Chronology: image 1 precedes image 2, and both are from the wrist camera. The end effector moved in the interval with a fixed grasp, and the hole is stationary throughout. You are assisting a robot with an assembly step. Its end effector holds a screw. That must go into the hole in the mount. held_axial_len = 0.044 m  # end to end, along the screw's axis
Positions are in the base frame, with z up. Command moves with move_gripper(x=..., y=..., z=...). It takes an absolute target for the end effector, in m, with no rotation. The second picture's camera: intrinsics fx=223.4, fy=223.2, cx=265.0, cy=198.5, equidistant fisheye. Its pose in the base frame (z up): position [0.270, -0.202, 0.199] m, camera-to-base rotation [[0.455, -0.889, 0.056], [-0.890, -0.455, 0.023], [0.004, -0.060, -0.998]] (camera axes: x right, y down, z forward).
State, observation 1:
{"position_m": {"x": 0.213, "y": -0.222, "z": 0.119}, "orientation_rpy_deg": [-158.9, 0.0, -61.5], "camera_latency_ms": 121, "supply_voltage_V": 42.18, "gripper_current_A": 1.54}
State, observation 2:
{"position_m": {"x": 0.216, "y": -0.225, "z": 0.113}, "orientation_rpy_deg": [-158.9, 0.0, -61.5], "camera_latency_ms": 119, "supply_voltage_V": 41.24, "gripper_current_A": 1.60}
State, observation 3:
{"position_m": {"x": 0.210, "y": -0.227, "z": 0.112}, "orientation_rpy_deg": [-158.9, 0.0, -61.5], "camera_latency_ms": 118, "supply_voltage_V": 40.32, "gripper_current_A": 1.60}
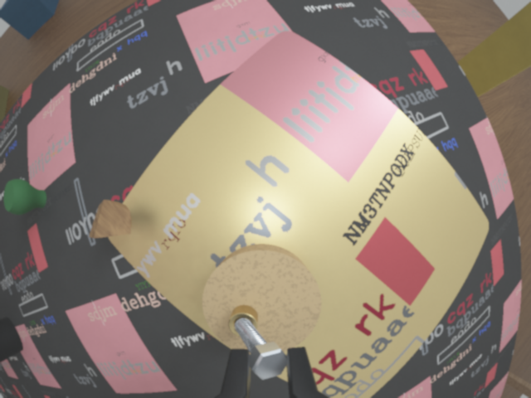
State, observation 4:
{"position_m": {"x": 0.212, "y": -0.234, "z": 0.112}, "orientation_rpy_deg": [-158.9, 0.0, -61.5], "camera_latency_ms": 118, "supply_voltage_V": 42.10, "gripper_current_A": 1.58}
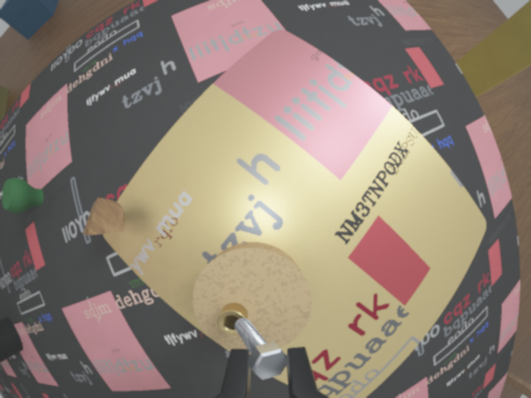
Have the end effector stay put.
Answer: move_gripper(x=0.212, y=-0.234, z=0.112)
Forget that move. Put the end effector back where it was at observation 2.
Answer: move_gripper(x=0.216, y=-0.225, z=0.113)
